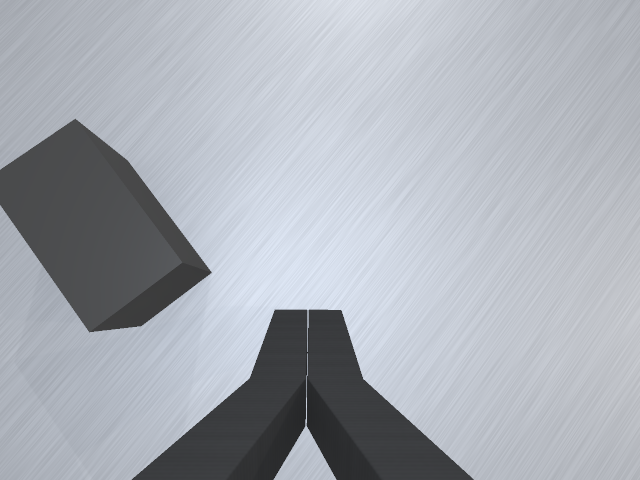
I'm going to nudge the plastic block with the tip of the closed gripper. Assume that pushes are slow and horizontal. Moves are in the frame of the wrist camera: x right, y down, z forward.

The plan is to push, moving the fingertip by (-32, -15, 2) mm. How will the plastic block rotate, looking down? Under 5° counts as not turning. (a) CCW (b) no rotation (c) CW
b

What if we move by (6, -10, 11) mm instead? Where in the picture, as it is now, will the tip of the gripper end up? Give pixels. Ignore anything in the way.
(330, 281)

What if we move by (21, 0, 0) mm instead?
(396, 328)
